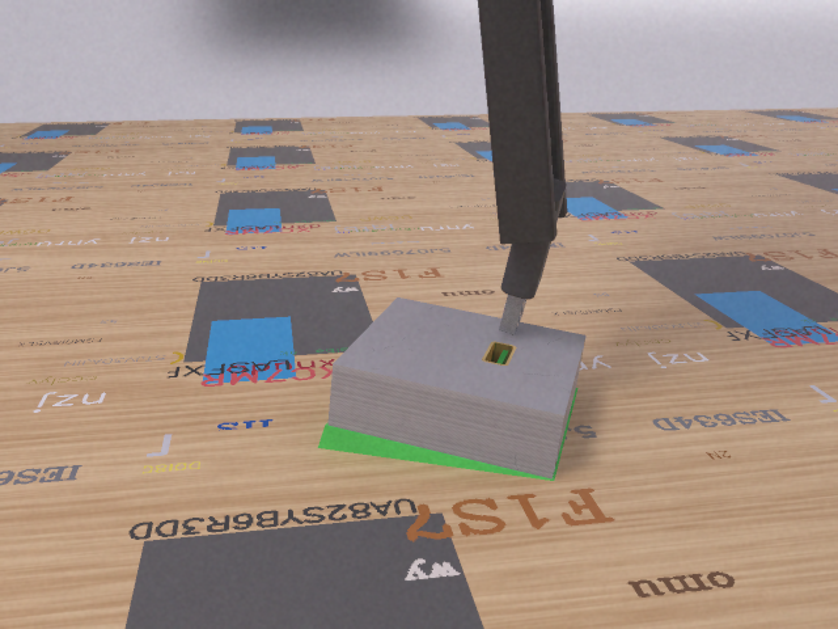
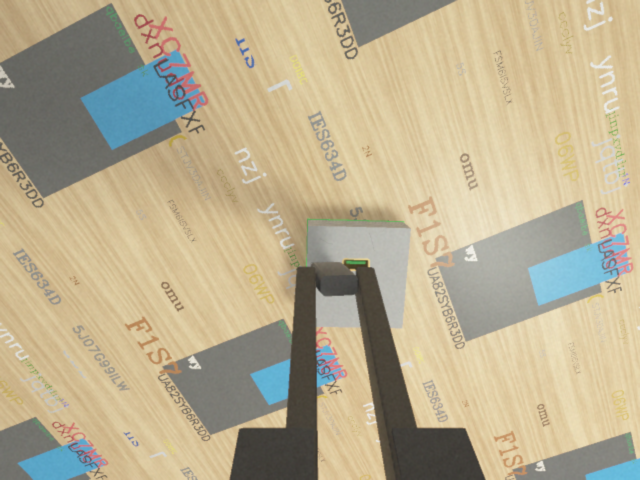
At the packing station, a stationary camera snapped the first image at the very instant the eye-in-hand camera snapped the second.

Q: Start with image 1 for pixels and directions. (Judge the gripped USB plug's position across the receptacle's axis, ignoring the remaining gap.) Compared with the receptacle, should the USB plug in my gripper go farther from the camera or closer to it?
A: It should go closer to the camera.
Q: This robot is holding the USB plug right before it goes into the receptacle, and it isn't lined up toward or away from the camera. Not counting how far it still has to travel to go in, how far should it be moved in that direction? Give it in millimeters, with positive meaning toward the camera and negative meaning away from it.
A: +17.2 mm
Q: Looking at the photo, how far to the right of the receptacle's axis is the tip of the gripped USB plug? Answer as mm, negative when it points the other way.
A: 1.6
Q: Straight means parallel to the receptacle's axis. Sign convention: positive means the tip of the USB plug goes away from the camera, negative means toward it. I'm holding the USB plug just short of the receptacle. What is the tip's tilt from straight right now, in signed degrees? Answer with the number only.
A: 9
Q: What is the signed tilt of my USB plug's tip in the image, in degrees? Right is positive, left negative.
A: -5°
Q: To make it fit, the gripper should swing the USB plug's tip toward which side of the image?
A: Right
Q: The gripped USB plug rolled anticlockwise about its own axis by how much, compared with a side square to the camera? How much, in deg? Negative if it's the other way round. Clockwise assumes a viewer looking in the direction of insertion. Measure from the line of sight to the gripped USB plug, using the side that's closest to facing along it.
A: -4
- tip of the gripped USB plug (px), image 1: (510, 322)
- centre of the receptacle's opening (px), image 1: (499, 353)
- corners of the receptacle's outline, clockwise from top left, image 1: (494, 342), (514, 346), (505, 365), (484, 360)
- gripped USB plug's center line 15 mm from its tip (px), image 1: (523, 274)
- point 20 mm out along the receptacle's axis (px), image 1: (511, 278)
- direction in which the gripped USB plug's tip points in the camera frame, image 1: [-0.17, 0.84, 0.51]
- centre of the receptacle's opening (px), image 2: (355, 264)
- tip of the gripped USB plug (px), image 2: (322, 266)
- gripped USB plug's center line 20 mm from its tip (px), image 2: (330, 274)
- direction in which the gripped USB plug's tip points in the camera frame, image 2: [-0.17, -0.13, 0.98]
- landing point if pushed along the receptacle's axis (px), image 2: (322, 264)
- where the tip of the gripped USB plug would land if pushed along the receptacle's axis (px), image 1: (509, 330)
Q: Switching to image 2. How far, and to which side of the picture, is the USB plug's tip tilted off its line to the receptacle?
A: 10° to the left
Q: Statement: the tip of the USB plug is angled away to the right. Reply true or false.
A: false
